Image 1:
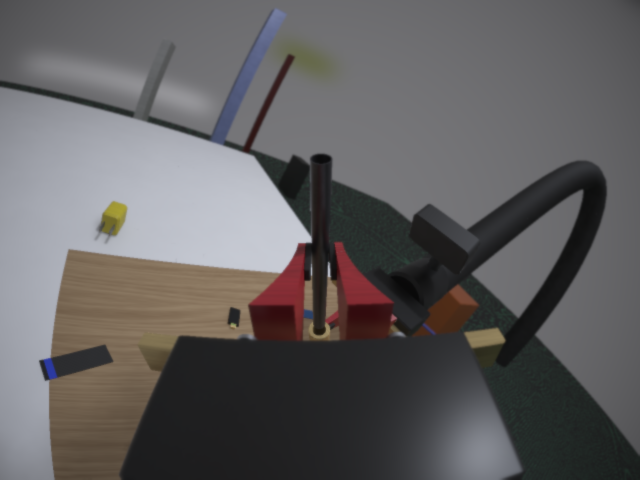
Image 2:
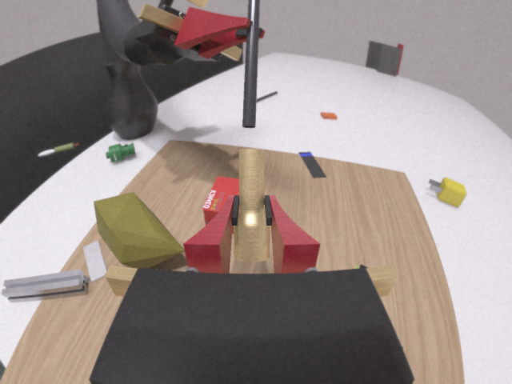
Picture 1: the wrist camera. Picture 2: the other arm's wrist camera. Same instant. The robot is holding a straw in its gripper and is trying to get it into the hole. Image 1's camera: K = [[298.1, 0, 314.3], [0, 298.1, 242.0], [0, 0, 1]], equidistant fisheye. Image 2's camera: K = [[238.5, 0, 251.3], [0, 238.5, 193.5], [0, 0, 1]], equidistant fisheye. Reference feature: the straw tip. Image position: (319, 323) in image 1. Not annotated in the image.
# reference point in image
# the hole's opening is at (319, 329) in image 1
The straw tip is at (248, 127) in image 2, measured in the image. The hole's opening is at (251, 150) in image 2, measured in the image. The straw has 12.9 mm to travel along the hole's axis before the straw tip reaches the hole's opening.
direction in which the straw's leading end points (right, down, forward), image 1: [0.00, 0.69, 0.72]
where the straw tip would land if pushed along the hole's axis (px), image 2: (248, 150)
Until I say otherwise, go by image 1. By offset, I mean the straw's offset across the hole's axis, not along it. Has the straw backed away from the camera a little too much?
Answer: No
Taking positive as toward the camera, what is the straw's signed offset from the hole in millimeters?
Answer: +1.9 mm
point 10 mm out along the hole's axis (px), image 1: (319, 322)
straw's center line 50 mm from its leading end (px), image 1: (319, 270)
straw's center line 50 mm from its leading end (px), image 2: (252, 45)
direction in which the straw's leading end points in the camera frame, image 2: [-0.03, 0.99, 0.10]
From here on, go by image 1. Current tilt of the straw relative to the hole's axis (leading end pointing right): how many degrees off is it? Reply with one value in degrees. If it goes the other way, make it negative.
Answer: -1
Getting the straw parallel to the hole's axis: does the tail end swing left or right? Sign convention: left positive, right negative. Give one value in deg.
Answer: 1
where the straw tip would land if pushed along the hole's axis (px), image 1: (319, 332)
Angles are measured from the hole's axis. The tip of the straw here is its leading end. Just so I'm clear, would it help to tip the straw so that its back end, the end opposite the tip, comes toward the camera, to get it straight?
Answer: Yes
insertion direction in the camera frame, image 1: [0.02, 0.65, 0.76]
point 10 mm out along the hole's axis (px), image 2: (251, 131)
